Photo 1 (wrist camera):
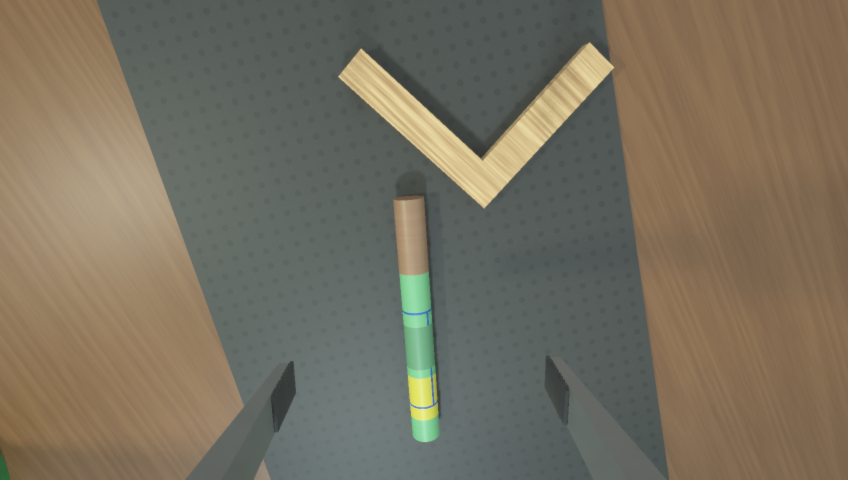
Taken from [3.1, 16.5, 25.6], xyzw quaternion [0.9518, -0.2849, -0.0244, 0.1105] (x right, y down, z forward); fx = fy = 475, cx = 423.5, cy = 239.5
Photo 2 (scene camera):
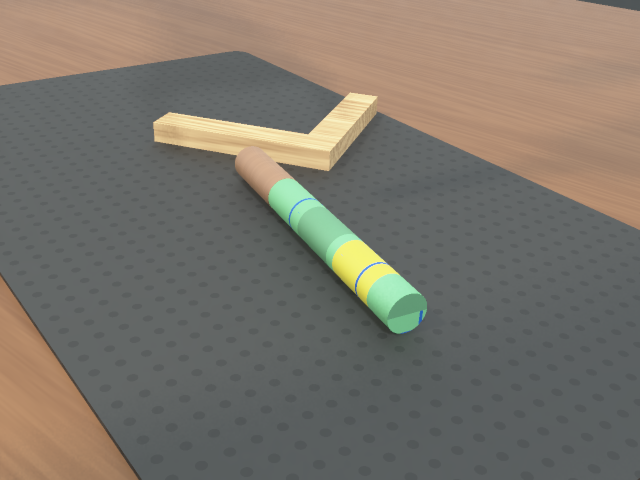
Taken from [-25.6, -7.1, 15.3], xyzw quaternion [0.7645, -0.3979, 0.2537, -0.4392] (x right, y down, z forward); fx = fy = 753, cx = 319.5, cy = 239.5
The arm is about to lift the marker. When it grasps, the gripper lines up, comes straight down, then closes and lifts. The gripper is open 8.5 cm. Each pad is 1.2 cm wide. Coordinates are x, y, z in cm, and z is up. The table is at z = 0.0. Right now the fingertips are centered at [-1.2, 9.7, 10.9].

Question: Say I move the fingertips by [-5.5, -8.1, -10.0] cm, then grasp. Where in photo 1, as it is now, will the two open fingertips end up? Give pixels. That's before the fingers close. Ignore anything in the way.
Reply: [344, 443] and [488, 439]

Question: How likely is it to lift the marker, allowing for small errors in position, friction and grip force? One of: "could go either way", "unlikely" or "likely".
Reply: could go either way

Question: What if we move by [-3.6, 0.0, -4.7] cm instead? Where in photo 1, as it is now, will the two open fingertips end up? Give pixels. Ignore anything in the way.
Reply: [255, 364] and [447, 360]

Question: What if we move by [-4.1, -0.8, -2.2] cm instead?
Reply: [236, 417] and [451, 412]

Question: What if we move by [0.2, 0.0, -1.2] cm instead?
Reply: [308, 357] and [542, 352]

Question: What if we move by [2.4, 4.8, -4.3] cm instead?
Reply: [297, 203] and [508, 199]

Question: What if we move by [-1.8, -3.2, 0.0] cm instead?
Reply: [307, 470] and [544, 464]

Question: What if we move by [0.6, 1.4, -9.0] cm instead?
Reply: [331, 261] and [495, 258]

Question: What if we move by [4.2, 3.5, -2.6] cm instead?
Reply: [347, 212] and [577, 207]

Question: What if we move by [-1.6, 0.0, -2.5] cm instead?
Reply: [278, 365] and [493, 360]
